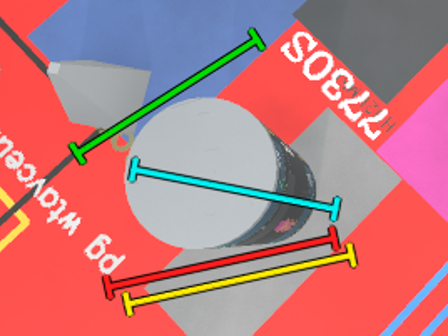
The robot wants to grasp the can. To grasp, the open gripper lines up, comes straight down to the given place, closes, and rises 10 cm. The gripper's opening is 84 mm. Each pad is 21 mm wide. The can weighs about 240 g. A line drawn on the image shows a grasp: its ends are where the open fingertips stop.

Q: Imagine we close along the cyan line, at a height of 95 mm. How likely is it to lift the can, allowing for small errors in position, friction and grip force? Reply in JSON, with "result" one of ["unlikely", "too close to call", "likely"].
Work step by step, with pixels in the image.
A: Open fingertips: (133, 169) and (335, 209)
Way in: clear.
The fingers overlap it by 39 mm from their tips.
Width at the pads: 52 mm
Once gripped, the pads press on it head-on.
Weight: about 240 g
Center of mass: (241, 184), 3 mm horizontally from the middle of where it's gripped
The pads can hold that.
Answer: {"result": "likely"}
